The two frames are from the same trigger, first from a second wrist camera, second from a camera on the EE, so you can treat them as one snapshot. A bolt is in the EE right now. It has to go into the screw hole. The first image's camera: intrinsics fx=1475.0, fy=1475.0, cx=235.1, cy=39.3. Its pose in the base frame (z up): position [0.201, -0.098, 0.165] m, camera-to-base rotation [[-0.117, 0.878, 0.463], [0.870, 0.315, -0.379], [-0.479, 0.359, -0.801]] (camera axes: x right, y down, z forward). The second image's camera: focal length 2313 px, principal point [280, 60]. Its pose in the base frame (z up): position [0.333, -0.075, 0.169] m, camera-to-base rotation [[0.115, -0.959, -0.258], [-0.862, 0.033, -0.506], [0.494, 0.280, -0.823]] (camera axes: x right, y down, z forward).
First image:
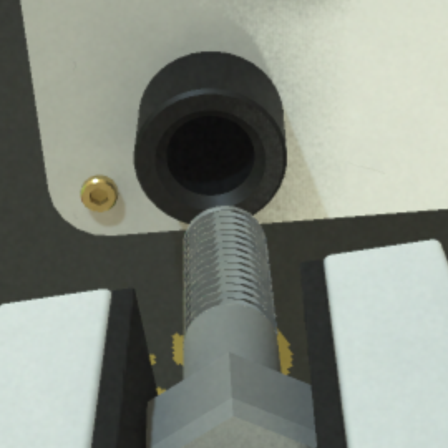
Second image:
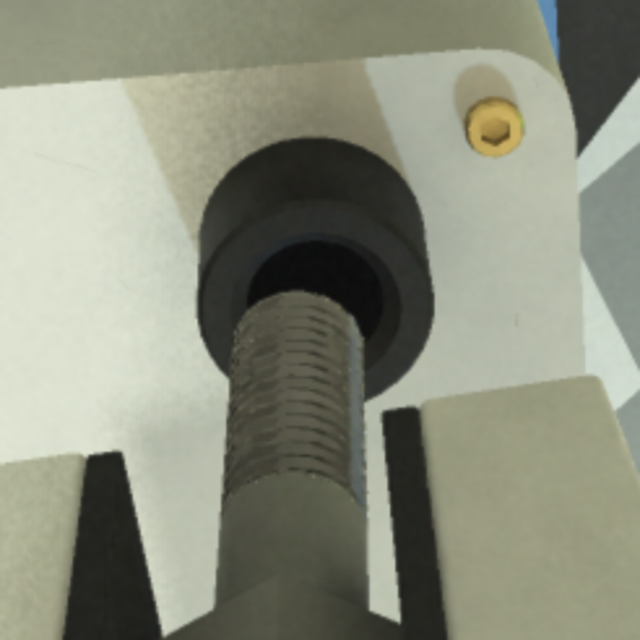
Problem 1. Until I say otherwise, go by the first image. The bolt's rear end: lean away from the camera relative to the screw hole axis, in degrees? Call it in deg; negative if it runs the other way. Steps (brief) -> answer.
Tip at [224, 242]
30 mm back along its center line: [235, 423]
If it were straight, that would be at [225, 438]
The difference has a component of 15.0 px towards the camera
At about 11.13 px/mm, that's 15.0 / 11.13 = 1.3 mm
Its rear end leans asin(1.3 / 30) = 2° that way, so its tip points away from the camera
Answer: -2
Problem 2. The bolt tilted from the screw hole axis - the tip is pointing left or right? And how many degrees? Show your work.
Tip at [224, 242]
30 mm back along its center line: [235, 423]
If it were straight, that would be at [225, 438]
The difference has a component of 10.3 px right
At about 13.34 px/mm, that's 10.3 / 13.34 = 0.8 mm
Its rear end leans asin(0.8 / 30) = 2° that way, so its tip points left
Answer: 2 deg left
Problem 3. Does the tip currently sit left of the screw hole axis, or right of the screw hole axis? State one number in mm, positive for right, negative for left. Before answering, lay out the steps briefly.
Tip at [224, 242], screw hole at [210, 160]
Gap along the axis ≈ 10.7 mm
Pushed straight in, it lands at [224, 189]
Its miss has a component of 14.0 px right
Scale that way ≈ 9.96 px/mm
Offset = 14.0 / 9.96 = 1.4 mm
Answer: +1.4
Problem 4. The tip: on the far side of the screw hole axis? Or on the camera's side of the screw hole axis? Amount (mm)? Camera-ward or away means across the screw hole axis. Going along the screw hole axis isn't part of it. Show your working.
The first image: tip at [224, 242], screw hole at [210, 160]
The second image: tip at [297, 346], screw hole at [315, 310]
Let g be the gap along the axis, d the offset away from the first image's camera, and s the offset to the right in the first image
s ≈ 1.4 mm
In the first image it looks 7.6 mm out along the axis: 0.44 g + 0.9 d - 0.01 s = 7.6
In the second image it looks 2.0 mm out along the axis: 0.47 g - 0.88 d - 0.05 s = 2.0
Solving: g = 10.6 mm, d = 3.3 mm
Answer: 3.3 mm to the far side
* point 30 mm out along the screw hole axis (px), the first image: [207, 324]
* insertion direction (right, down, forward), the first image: [-0.01, -0.36, 0.93]
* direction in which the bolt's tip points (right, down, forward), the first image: [-0.03, -0.32, 0.95]
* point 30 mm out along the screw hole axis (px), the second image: [328, 579]
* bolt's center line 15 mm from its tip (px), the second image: [294, 492]
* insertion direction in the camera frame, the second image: [-0.01, -0.37, 0.93]
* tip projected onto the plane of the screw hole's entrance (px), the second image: [294, 265]
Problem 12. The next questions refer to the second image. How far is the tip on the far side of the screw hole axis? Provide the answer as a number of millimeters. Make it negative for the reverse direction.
-3.3
